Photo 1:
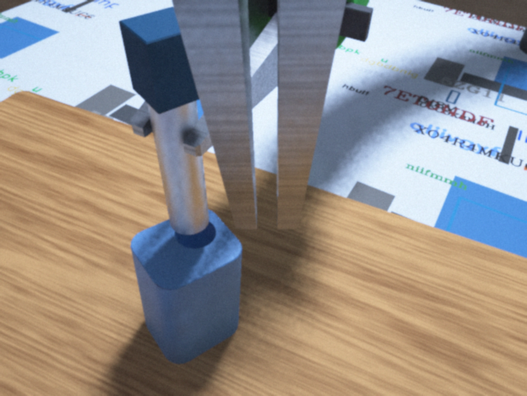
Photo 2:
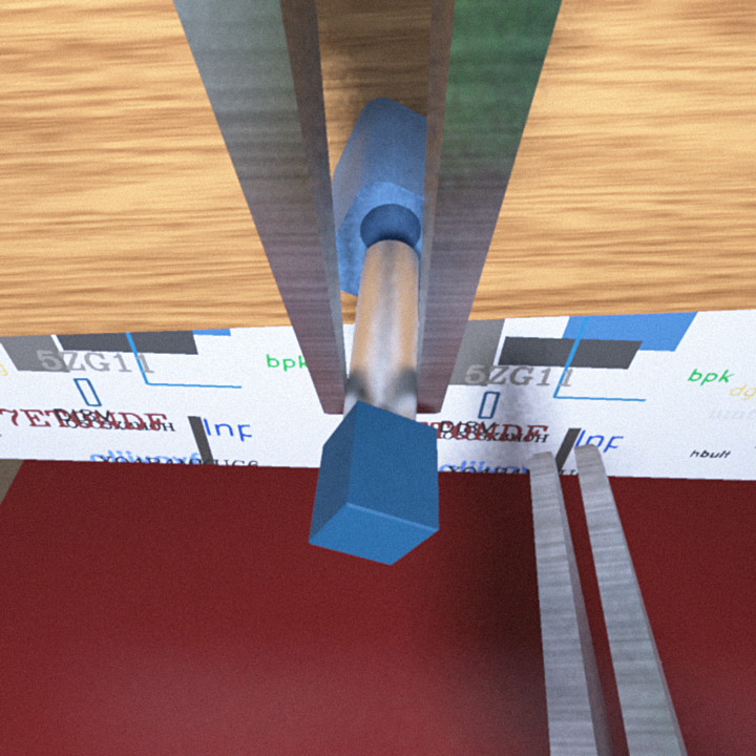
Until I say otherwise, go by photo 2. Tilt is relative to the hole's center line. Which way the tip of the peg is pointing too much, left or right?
It points too much to the right.

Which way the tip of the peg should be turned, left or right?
It should be turned to the left.

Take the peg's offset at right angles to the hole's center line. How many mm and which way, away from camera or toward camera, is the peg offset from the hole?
4.1 mm away from the camera.

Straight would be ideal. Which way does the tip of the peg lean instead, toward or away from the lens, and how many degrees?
Toward the lens, 2°

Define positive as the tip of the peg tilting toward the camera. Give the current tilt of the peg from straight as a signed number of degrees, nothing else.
2
